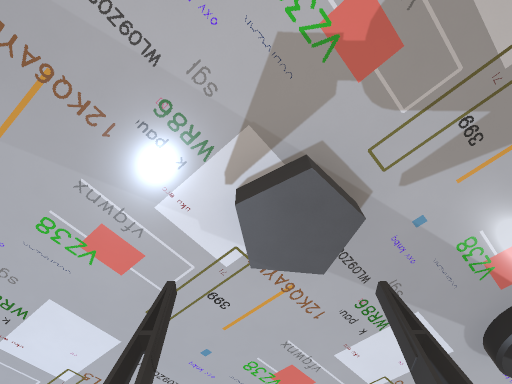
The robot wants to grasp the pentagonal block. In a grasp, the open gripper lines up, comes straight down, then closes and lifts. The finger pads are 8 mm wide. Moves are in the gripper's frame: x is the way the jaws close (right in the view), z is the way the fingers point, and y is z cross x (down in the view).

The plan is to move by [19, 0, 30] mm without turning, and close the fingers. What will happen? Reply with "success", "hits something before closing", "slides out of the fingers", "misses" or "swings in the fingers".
misses

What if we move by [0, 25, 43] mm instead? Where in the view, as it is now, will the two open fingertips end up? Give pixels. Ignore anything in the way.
[193, 266] and [346, 266]

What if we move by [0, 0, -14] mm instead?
[170, 309] and [387, 309]

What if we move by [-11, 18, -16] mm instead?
[149, 339] and [358, 338]

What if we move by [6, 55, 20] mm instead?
[201, 328] and [357, 328]

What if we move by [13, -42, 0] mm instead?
[196, 213] and [425, 215]

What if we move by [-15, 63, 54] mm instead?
[179, 297] and [314, 296]

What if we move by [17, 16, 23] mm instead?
[217, 278] and [386, 278]

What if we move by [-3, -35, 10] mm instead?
[166, 215] and [377, 216]
